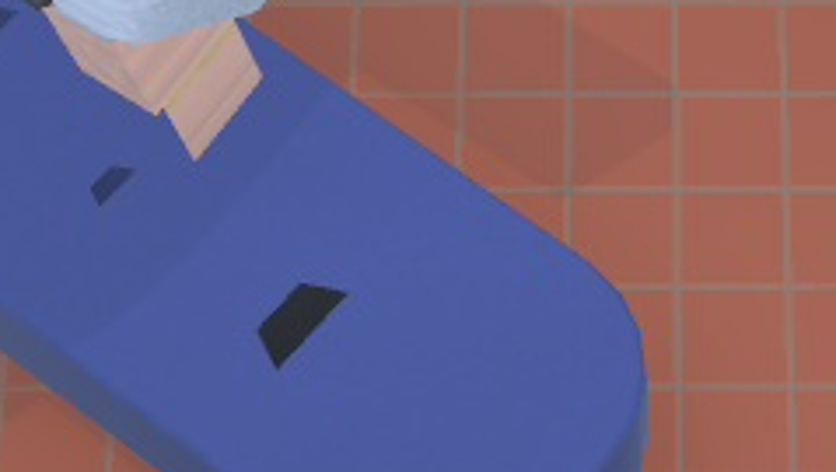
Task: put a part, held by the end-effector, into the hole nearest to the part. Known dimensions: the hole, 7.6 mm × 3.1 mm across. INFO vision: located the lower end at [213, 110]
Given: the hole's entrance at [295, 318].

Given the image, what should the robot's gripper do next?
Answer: Swing the part's upper end 7° right, pivoting on its lower end. Twist it 3° clockwise, as seen from its upper end. Move the part 1.1 mm right and 0.8 mm away from the camera. Then slide it straight in.
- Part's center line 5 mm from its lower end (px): [187, 63]
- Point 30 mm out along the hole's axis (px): [221, 69]
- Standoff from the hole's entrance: 27.5 mm
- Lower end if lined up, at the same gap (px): [228, 94]
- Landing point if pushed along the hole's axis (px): [282, 332]
